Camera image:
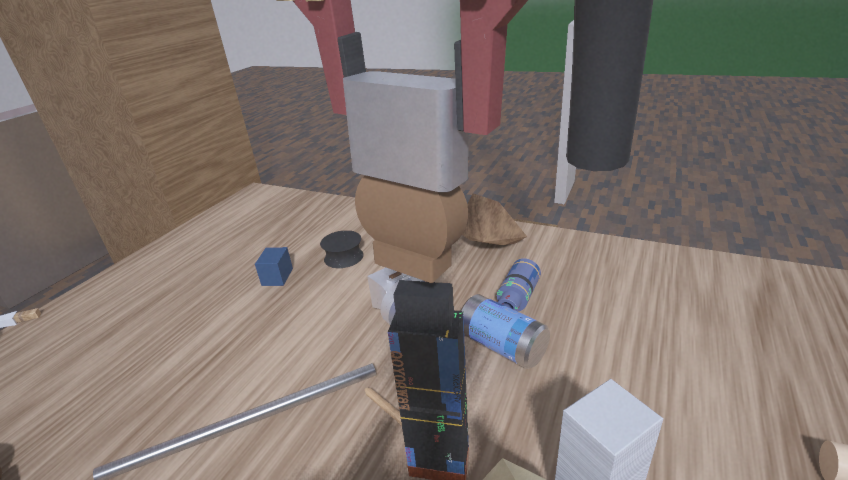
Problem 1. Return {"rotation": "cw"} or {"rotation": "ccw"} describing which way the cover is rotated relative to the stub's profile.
{"rotation": "cw"}
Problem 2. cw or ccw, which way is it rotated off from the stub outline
cw
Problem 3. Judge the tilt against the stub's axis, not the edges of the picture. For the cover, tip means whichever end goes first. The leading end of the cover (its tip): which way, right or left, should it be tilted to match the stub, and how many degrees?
Right, 3°
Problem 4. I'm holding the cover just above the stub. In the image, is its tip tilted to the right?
No
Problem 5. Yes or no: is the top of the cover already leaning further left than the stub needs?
no
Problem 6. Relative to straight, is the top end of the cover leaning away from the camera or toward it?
It leans 2 degrees away from the camera.
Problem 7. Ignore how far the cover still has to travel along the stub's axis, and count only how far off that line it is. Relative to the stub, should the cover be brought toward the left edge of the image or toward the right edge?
It should be brought toward the right edge.
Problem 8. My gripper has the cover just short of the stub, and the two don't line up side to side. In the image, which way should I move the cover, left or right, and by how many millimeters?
Right, 3.3 mm
